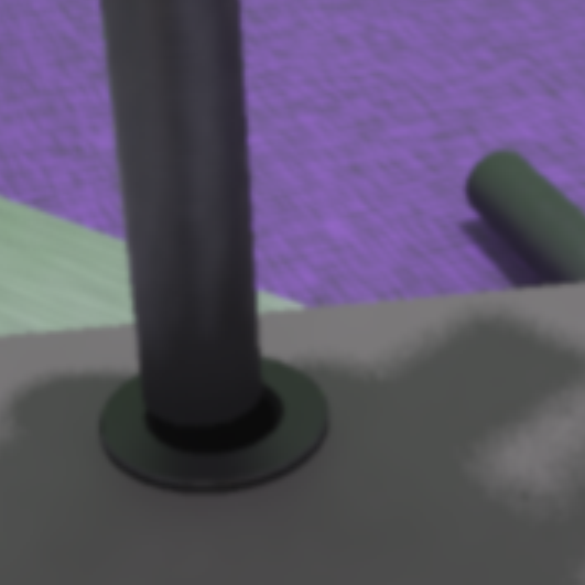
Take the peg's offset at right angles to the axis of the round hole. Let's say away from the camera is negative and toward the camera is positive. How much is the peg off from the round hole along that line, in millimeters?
-5 mm
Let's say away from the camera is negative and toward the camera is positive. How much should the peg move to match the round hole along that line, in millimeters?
+5 mm
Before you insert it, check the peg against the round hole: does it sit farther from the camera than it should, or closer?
Farther
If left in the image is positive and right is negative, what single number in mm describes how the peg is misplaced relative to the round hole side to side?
+2 mm
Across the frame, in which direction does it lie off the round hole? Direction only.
left
